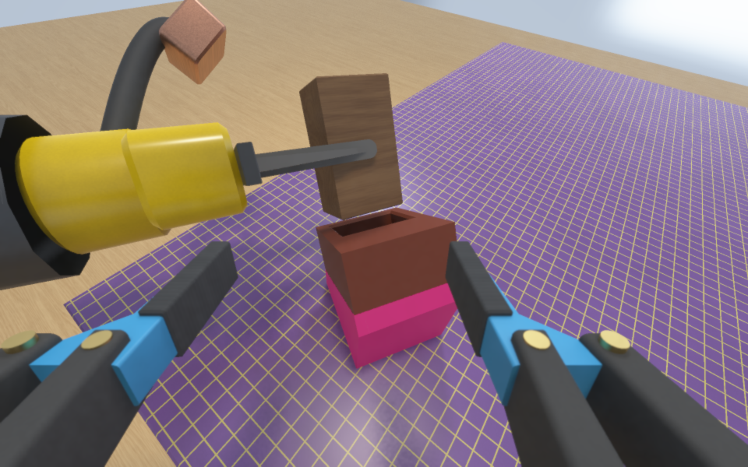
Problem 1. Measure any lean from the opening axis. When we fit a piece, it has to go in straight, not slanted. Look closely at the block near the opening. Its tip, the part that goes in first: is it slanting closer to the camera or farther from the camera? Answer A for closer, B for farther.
B
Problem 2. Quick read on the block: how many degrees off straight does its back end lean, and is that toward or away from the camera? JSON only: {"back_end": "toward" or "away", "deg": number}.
{"back_end": "toward", "deg": 3}
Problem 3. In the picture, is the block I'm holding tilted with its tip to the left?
Yes
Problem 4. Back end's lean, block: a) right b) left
a
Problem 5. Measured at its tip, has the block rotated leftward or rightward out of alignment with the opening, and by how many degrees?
Leftward, 2°
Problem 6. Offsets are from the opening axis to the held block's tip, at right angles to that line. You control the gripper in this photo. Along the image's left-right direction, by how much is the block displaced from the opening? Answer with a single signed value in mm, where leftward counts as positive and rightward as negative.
+4 mm
